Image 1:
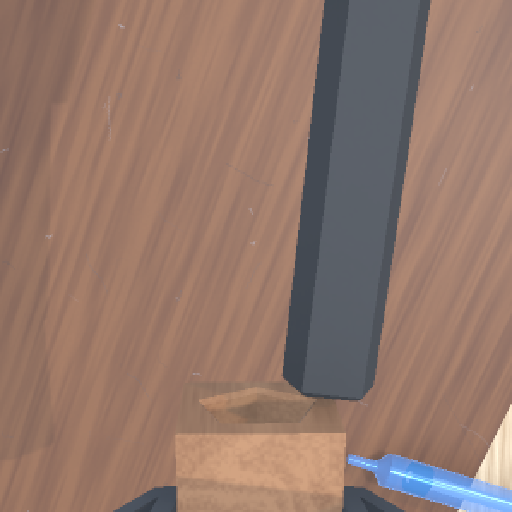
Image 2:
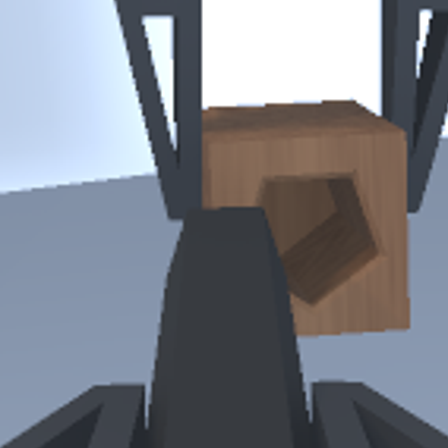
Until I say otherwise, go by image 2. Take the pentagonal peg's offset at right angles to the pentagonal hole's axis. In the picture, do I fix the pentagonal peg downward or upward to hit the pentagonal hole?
Fix it upward in the picture.

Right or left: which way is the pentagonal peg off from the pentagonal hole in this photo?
It's off to the left.

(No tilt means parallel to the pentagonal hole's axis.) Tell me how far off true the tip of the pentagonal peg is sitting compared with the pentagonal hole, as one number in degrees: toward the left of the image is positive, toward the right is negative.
-5.6°
